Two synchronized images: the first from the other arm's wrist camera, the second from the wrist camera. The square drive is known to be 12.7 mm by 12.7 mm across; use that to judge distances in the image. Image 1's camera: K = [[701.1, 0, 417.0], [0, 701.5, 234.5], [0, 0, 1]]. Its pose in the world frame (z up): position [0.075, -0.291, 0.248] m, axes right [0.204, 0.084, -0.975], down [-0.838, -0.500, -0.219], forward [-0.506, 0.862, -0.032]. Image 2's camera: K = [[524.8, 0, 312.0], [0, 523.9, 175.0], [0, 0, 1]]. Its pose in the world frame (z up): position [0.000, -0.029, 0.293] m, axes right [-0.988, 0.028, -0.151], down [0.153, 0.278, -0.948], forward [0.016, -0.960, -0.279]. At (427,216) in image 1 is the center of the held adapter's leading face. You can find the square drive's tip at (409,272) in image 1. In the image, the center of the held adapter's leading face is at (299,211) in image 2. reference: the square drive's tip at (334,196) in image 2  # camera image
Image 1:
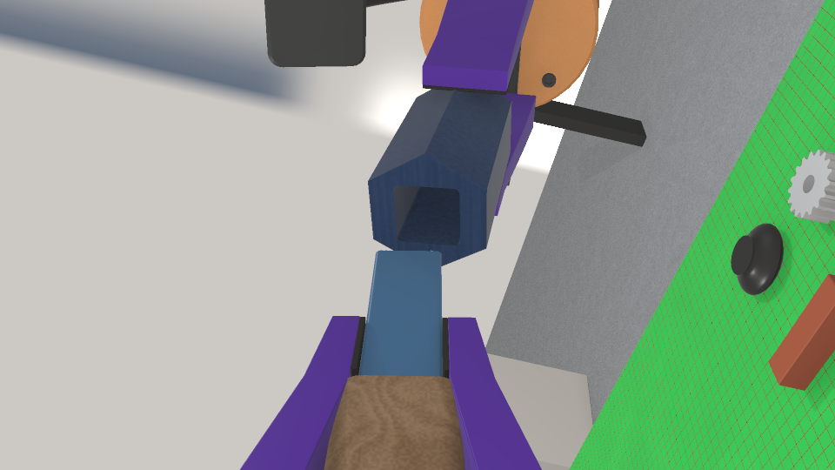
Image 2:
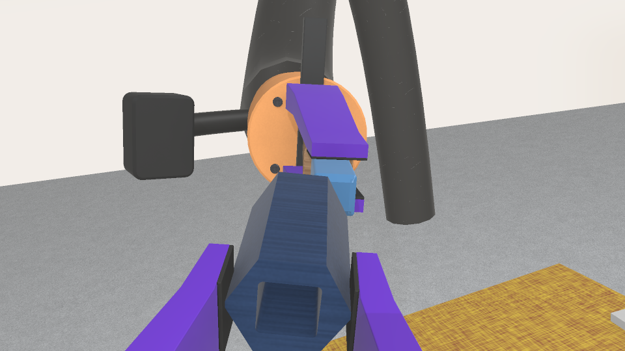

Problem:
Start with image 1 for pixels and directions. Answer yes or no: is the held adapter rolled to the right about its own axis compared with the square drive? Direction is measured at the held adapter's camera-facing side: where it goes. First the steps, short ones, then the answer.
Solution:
Across its leading end, its midline runs from (370,211) to (486,220)
Matched to the square drive, that would run from (370,209) to (486,222)
So it's rolled about 2° to the left
Final answer: no
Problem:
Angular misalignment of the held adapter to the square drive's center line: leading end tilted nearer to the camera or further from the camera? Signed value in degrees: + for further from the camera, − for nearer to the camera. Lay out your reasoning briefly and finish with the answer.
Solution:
Leading end at (427,216)
30 mm back along its center line: (453,149)
If it were straight, that would be at (428,153)
The difference has a component of 5.7 px nearer to the camera
At about 3.94 px/mm, that's 5.7 / 3.94 = 1.4 mm
Its rear end leans asin(1.4 / 30) = 3° that way, so its leading end points further from the camera
Final answer: 3
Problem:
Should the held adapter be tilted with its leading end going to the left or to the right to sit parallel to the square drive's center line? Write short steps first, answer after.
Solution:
Leading end at (427,216)
30 mm back along its center line: (453,149)
If it were straight, that would be at (428,153)
The difference has a component of 24.6 px to the right
At about 4.28 px/mm, that's 24.6 / 4.28 = 5.7 mm
Its rear end leans asin(5.7 / 30) = 11° that way, so its leading end points to the left
Final answer: right
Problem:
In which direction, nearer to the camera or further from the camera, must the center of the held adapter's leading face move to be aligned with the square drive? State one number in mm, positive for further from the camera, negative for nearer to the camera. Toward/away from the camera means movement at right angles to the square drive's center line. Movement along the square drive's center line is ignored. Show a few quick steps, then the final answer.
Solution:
Image 1: leading end at (427,216), square drive at (409,272)
Image 2: leading end at (299,211), square drive at (334,196)
Let g be the gap along the axis, d the offset away from image 1's camera, and s the offset to the right in image 1
s ≈ 3.1 mm
In image 1 it looks 11.3 mm out along the axis: 0.56 g - 0.83 d + 0.02 s = 11.3
In image 2 it looks -10.6 mm across the axis (right is positive): 0.97 d - 0.24 s = -10.6
Solving: g = 5.0 mm, d = -10.2 mm
Final answer: 10.2
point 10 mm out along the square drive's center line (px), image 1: (410,245)
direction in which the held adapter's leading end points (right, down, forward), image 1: [-0.22, 0.54, -0.82]
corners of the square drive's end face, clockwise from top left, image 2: (317,178), (353,179), (351,214), (315,212)
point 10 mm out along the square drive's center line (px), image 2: (336,205)
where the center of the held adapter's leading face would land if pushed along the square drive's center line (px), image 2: (299,206)
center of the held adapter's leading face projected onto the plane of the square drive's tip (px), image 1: (426,229)
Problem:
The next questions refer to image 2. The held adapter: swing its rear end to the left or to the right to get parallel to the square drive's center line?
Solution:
right
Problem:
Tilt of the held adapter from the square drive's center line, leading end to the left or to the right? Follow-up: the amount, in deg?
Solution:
right, 4°
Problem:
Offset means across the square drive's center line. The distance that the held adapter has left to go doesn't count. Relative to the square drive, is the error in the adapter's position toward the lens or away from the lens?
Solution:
Away from the lens
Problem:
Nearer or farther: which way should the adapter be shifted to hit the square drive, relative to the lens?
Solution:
Nearer
